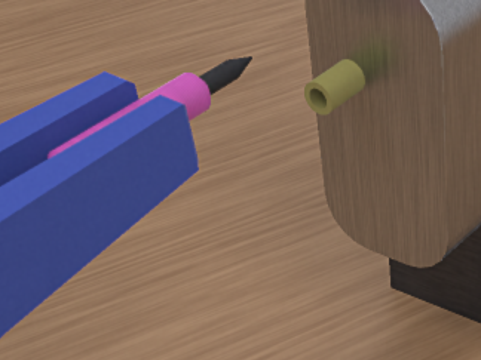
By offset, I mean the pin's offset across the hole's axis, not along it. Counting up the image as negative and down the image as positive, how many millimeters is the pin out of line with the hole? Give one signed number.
-14.2 mm
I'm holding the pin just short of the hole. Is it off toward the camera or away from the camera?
It's off away from the camera.
